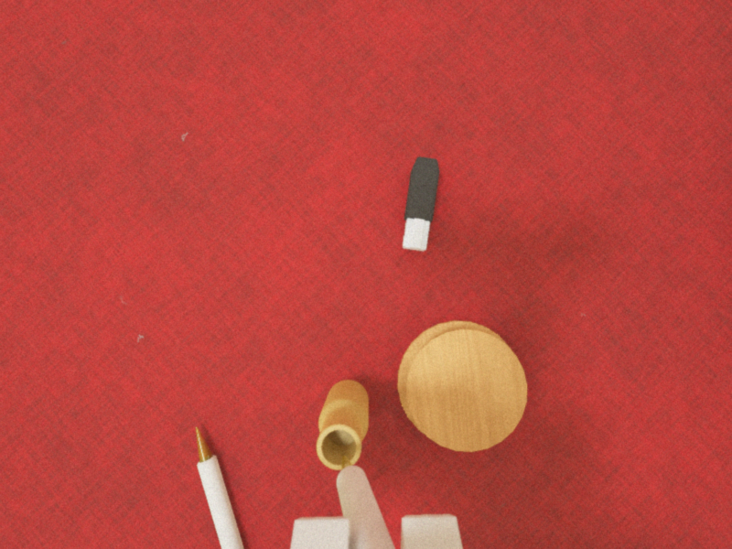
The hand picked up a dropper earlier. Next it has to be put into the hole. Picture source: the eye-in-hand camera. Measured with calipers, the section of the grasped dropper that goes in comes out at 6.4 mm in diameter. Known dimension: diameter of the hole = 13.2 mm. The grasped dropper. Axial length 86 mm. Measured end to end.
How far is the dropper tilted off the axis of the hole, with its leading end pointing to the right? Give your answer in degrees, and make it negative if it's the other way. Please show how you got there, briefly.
Leading end at [344, 457]
30 mm back along its center line: [358, 502]
If it were straight, that would be at [336, 508]
The difference has a component of 20.5 px to the right
At about 3.64 px/mm, that's 20.5 / 3.64 = 5.6 mm
Its rear end leans asin(5.6 / 30) = 11° that way, so its leading end points to the left
Final answer: -11
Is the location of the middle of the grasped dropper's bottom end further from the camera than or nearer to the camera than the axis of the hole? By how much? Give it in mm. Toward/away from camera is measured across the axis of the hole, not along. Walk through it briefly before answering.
Leading end at [344, 457], hole at [338, 447]
Gap along the axis ≈ 5.6 mm
Pushed straight in, it lands at [345, 450]
Its miss has a component of 1.6 px further from the camera
Scale that way ≈ 2.72 px/mm
Offset = 1.6 / 2.72 = 0.6 mm
Final answer: further, 0.6 mm
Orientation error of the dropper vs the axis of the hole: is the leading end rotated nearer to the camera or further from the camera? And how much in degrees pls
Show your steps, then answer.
Leading end at [344, 457]
30 mm back along its center line: [358, 502]
If it were straight, that would be at [336, 508]
The difference has a component of 8.3 px nearer to the camera
At about 3.73 px/mm, that's 8.3 / 3.73 = 2.2 mm
Its rear end leans asin(2.2 / 30) = 4° that way, so its leading end points further from the camera
Final answer: further, 4 degrees
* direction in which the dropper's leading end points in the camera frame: [-0.19, 0.09, 0.98]
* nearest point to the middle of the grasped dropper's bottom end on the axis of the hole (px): [337, 454]
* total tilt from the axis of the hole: 12 degrees
